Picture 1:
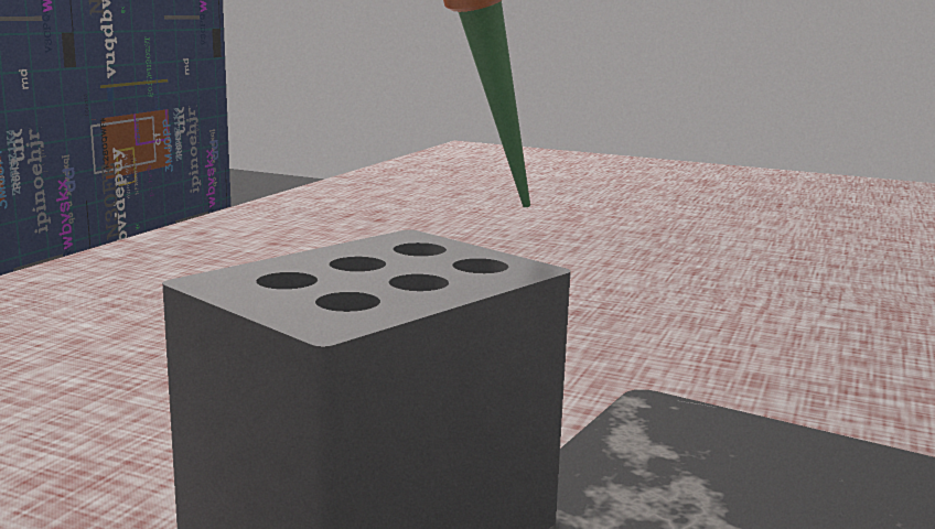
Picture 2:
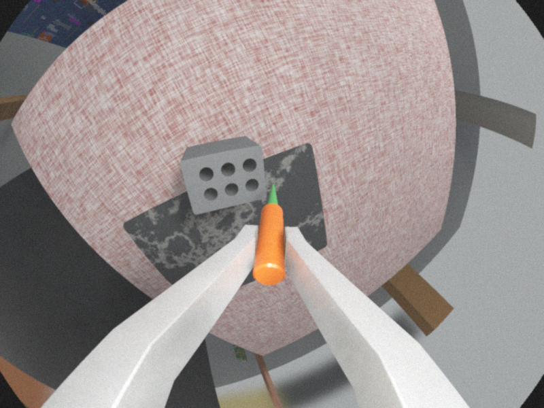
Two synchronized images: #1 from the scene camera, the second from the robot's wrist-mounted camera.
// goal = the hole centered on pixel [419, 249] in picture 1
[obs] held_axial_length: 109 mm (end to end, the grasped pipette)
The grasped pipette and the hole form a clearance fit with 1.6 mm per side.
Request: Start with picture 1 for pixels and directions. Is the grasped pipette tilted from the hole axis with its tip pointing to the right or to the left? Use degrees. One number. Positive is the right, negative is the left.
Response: 15

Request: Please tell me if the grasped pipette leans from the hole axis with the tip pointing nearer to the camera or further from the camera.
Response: Further
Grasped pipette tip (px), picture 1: [526, 205]
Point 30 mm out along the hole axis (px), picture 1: [421, 126]
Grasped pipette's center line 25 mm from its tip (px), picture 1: [504, 110]
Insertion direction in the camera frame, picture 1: [-0.03, 0.96, 0.27]
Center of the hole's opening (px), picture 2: [249, 165]
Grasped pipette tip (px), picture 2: [273, 184]
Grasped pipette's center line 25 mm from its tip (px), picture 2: [272, 196]
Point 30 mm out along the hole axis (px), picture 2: [258, 175]
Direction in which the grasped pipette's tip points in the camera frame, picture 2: [0.02, -0.47, 0.88]
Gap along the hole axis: 11.6 mm
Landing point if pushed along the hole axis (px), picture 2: [269, 180]
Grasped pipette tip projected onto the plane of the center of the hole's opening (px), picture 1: [524, 252]

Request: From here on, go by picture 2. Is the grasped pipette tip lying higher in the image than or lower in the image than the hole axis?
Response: Lower

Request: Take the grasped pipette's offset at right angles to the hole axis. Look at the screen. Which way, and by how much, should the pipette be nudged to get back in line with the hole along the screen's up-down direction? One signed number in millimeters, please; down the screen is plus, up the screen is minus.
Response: -17.6 mm

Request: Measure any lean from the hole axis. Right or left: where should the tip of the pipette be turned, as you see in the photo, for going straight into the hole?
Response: left

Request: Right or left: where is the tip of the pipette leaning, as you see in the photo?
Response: right
